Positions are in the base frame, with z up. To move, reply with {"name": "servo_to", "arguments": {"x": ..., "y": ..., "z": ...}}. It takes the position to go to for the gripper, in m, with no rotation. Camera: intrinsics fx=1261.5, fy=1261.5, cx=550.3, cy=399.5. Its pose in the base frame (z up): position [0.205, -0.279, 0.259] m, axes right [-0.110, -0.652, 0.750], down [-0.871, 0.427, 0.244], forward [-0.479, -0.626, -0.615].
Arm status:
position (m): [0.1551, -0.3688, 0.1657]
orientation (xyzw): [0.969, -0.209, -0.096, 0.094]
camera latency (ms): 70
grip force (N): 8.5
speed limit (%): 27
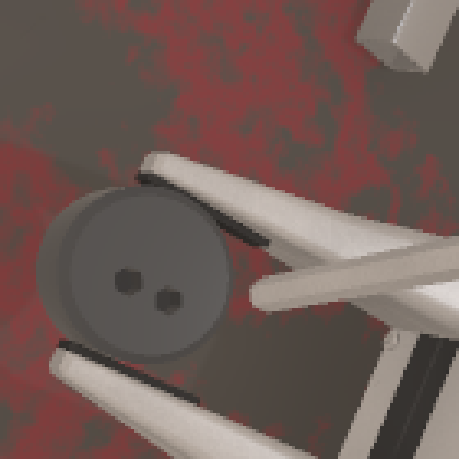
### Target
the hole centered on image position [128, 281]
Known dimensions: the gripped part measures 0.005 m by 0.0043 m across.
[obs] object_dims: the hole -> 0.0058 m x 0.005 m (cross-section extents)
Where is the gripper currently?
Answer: [0.1551, -0.3688, 0.1657]

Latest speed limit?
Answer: 27%

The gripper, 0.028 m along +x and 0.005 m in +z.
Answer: {"name": "servo_to", "arguments": {"x": 0.1831, "y": -0.3688, "z": 0.1707}}
